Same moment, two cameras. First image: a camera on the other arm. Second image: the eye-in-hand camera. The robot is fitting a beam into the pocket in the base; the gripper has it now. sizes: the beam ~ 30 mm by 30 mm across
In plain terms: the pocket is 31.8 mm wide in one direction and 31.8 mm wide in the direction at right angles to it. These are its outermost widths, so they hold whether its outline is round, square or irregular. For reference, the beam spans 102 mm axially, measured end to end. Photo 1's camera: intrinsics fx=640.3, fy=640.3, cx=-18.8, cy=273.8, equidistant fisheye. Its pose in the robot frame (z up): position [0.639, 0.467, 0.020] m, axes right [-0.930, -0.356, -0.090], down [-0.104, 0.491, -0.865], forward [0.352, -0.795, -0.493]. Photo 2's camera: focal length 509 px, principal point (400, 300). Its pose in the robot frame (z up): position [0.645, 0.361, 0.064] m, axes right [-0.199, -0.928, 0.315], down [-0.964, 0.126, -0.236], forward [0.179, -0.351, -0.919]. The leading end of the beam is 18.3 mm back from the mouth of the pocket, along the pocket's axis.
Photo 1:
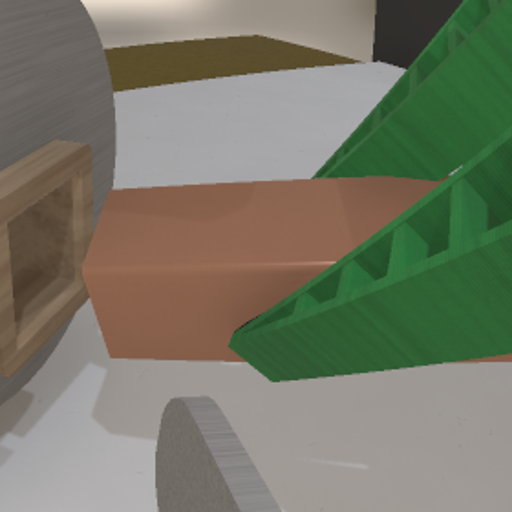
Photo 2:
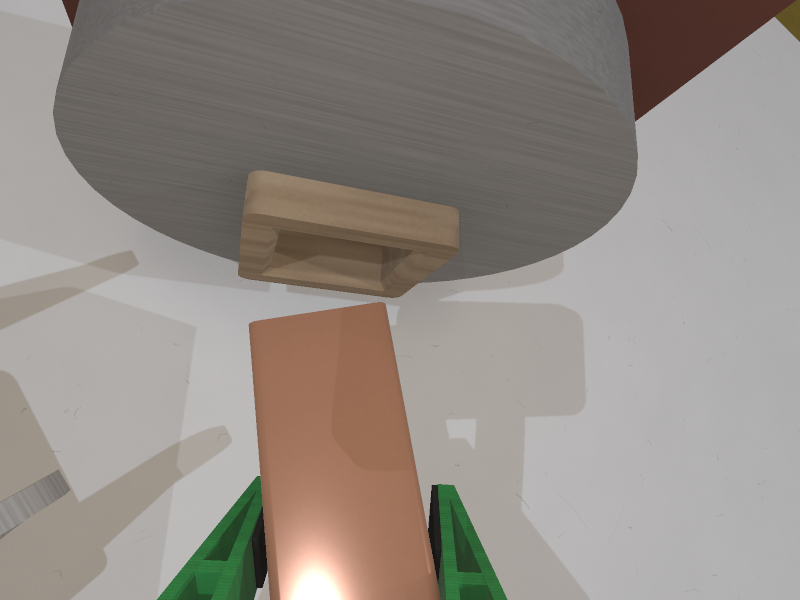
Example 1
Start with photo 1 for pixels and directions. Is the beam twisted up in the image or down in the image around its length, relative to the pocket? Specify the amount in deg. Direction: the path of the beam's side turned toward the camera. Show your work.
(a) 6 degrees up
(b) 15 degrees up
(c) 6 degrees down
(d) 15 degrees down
Across its tip, its midline runs from (96, 224) to (124, 316)
Matched to the pocket, that would run from (101, 215) to (120, 326)
So it's rolled about 15° down in the image
Answer: d
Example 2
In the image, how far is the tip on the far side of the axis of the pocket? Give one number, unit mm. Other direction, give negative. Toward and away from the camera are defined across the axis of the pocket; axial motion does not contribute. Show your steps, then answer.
Photo 1: tip at (111, 273), pocket at (50, 257)
Photo 2: tip at (323, 333), pocket at (337, 264)
Let g be the gap along the axis, d the offset away from photo 1's camera, and s the offset downward in photo 1
s ≈ 0.1 mm
In photo 1 it looks 15.1 mm out along the axis: 0.89 g + 0.46 d = 15.1
In photo 2 it looks -2.0 mm across the axis (right is positive): 0.73 d - 0.68 s = -2.0
Solving: g = 18.3 mm, d = -2.6 mm
Answer: -2.6
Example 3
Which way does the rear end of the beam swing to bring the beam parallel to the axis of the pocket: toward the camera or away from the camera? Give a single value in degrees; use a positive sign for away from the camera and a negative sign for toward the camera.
-3
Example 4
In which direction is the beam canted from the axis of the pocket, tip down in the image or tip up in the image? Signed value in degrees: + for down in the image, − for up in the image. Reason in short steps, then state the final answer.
Tip at (111, 273)
30 mm back along its center line: (236, 271)
If it were straight, that would be at (231, 304)
The difference has a component of 32.8 px up in the image
At about 4.47 px/mm, that's 32.8 / 4.47 = 7.3 mm
Its rear end leans asin(7.3 / 30) = 14° that way, so its tip points down in the image
Answer: 14
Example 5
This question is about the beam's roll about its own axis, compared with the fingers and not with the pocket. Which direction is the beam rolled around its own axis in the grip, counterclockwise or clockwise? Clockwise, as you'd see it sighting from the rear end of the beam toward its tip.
clockwise
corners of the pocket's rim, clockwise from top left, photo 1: (12, 226), (78, 179), (80, 282), (21, 340)
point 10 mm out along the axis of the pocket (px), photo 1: (85, 266)
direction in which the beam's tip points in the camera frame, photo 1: [-0.87, 0.01, 0.49]
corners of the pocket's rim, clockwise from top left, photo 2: (280, 232), (417, 254), (380, 288), (269, 273)
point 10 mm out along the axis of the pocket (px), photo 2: (334, 302)
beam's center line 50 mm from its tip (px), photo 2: (354, 560)
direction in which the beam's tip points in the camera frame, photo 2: [-0.18, -0.91, 0.36]
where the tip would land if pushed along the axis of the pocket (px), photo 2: (329, 261)
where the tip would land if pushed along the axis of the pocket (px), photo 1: (46, 257)
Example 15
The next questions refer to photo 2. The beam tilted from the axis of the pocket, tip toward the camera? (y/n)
no
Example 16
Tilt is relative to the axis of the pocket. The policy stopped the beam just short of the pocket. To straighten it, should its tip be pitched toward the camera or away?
Its tip should be pitched toward the camera.
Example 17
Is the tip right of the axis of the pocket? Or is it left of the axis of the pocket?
left
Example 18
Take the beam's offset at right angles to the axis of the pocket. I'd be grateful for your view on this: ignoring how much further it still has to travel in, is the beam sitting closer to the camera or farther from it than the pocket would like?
closer
